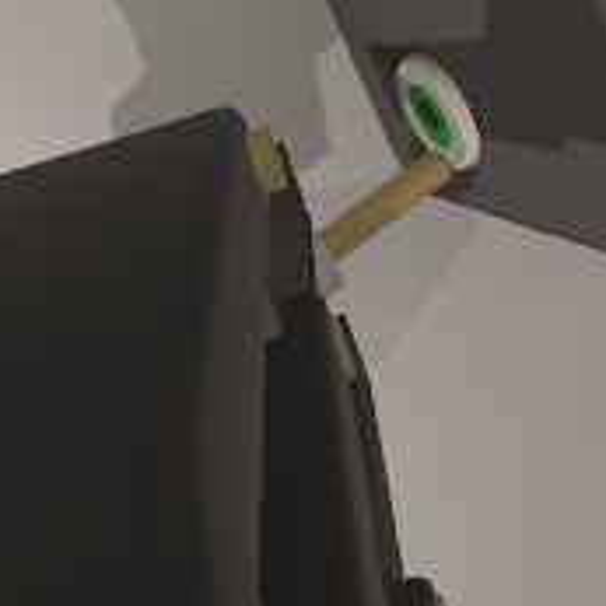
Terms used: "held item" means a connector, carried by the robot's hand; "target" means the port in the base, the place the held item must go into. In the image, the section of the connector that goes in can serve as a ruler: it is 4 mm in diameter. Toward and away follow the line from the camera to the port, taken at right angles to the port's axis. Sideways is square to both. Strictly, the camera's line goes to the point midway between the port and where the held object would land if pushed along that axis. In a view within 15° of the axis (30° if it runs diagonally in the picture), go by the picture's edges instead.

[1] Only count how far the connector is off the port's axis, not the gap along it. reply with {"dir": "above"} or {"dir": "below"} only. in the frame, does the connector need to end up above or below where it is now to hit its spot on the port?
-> {"dir": "above"}
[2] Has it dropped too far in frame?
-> Yes
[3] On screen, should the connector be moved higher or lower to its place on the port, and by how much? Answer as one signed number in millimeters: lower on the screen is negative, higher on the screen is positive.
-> +5.5 mm
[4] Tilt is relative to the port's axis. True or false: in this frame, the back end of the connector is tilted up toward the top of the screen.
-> False
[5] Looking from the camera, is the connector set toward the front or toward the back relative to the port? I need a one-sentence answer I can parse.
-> It is set toward the front.
